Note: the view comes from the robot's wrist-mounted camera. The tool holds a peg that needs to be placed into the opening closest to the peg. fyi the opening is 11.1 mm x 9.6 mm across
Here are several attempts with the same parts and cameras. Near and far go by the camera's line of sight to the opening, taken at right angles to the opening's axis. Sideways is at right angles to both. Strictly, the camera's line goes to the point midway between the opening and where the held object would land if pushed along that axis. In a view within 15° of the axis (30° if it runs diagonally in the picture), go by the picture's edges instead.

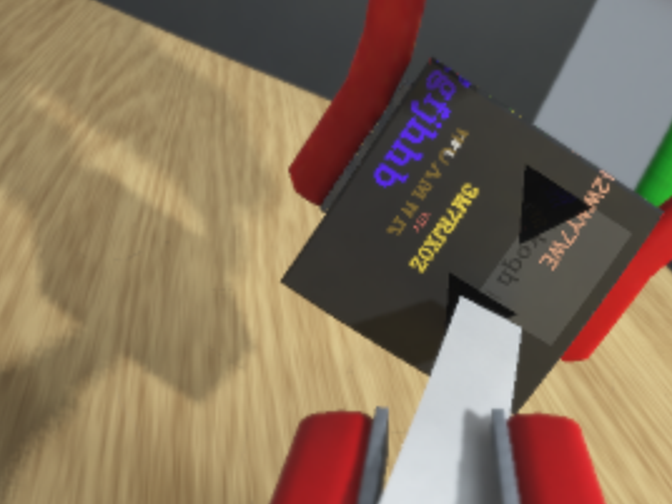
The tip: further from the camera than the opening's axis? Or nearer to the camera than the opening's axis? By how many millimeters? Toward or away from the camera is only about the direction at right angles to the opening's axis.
Further, 1.2 mm
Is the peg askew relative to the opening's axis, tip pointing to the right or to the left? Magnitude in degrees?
Right, 9 deg
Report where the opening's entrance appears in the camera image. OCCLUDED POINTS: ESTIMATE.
(470, 312)

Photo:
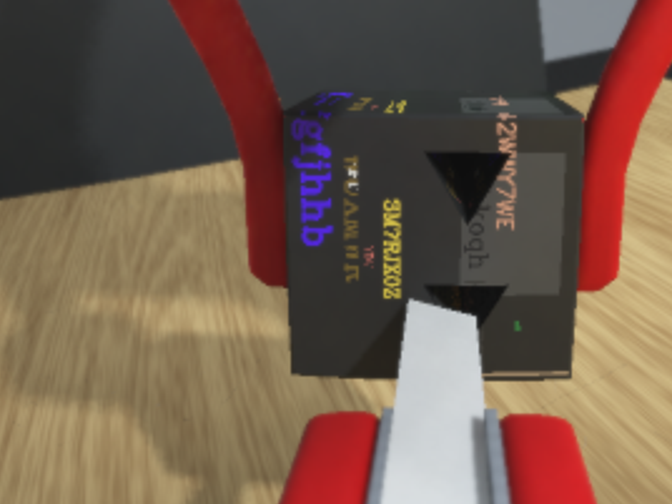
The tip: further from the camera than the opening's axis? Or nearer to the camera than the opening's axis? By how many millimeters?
Further, 2.2 mm
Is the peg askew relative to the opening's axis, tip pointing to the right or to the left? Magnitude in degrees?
0 deg
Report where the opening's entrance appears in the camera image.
(465, 307)

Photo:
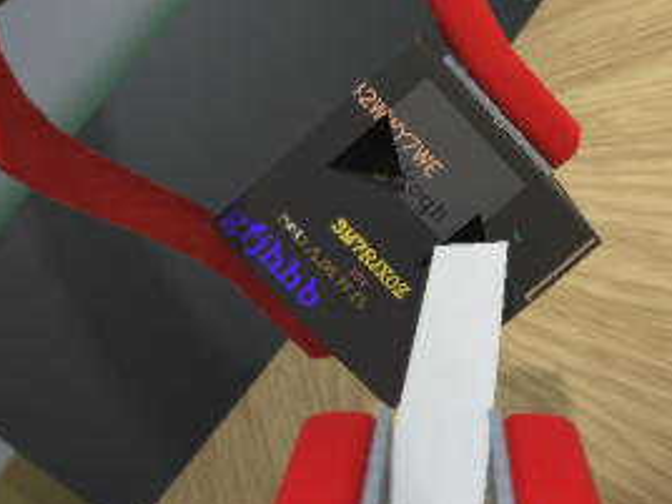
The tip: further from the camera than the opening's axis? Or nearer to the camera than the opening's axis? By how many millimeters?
Nearer, 0.8 mm
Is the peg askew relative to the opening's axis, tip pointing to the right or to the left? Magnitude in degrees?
Right, 9 deg
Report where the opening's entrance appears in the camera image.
(464, 255)

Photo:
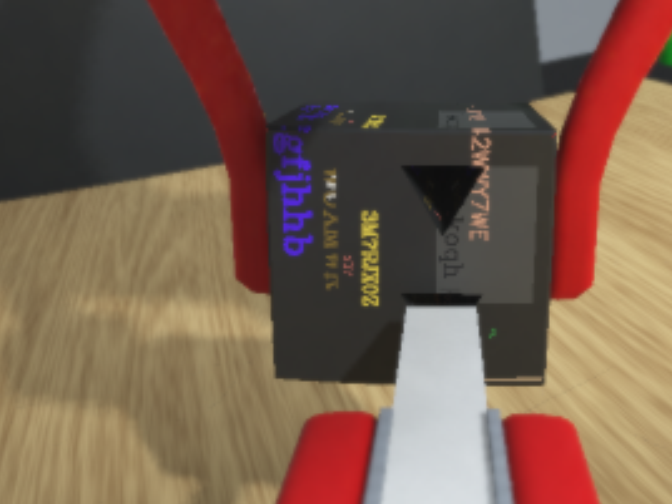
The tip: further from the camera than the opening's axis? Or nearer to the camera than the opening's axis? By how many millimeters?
0.0 mm
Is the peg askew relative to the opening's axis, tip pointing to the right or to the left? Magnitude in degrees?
0 deg
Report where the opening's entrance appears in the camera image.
(441, 315)

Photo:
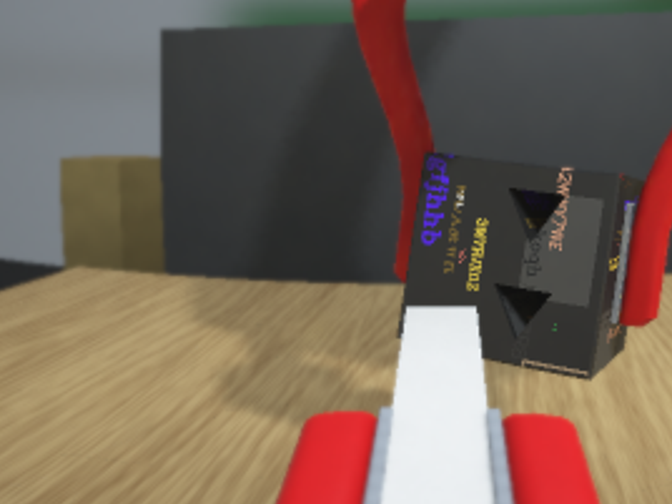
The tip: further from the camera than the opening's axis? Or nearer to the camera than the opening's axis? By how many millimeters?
Nearer, 1.9 mm
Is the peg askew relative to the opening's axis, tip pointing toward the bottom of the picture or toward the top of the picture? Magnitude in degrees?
Up, 22 deg
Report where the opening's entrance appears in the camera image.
(520, 305)

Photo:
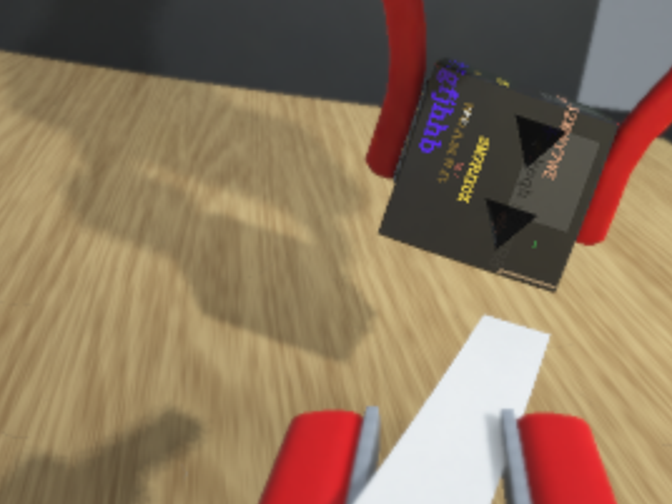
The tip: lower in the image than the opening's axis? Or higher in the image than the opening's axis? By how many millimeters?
Lower, 3.2 mm
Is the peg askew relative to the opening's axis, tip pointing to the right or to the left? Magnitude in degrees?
Right, 11 deg
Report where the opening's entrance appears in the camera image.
(506, 221)

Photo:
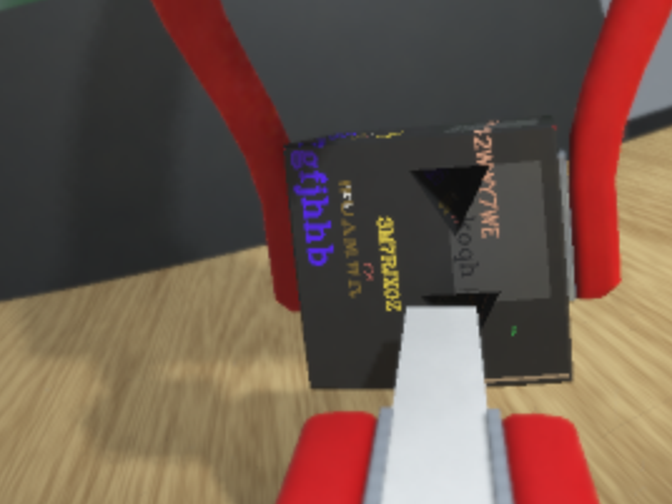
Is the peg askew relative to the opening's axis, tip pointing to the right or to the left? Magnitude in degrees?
Left, 9 deg
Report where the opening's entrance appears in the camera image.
(462, 315)
